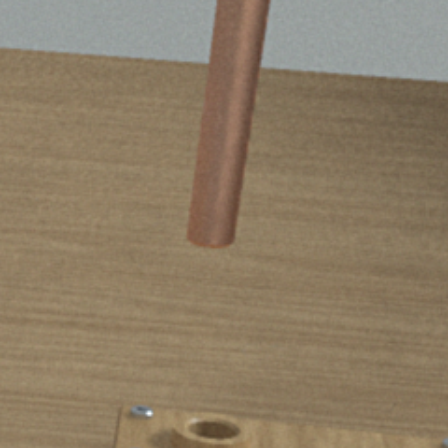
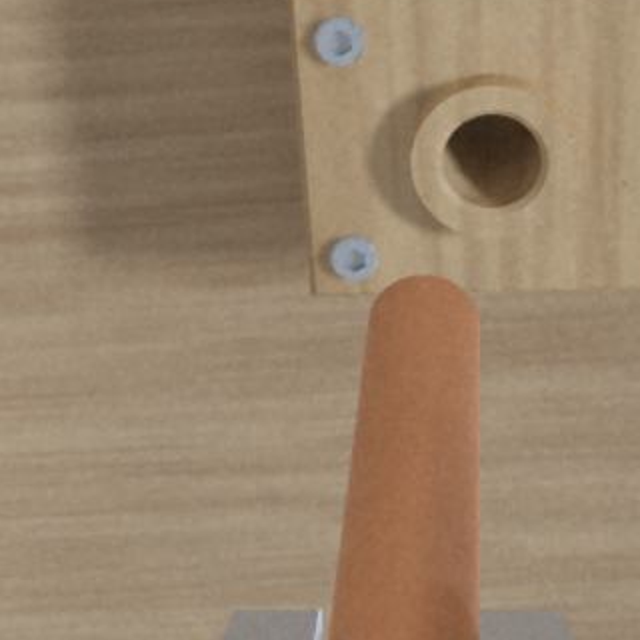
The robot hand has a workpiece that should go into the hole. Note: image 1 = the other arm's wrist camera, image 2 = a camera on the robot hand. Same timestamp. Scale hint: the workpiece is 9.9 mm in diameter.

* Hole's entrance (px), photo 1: (212, 427)
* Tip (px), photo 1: (209, 242)
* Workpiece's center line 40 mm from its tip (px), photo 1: (239, 28)
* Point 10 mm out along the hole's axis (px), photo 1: (219, 385)
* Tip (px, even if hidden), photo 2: (424, 321)
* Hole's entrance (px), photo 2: (492, 163)
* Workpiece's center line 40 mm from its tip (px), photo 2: (408, 569)
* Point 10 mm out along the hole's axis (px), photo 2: (492, 198)
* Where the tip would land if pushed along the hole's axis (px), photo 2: (434, 161)
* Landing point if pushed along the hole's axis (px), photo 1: (184, 424)
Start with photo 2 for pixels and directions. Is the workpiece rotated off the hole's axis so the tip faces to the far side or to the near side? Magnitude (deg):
0°
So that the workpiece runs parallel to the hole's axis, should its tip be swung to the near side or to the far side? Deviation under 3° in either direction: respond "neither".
neither
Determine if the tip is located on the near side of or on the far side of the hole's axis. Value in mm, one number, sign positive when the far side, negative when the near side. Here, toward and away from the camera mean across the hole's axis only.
-0.2
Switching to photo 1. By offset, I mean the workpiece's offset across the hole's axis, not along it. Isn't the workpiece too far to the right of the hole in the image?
No
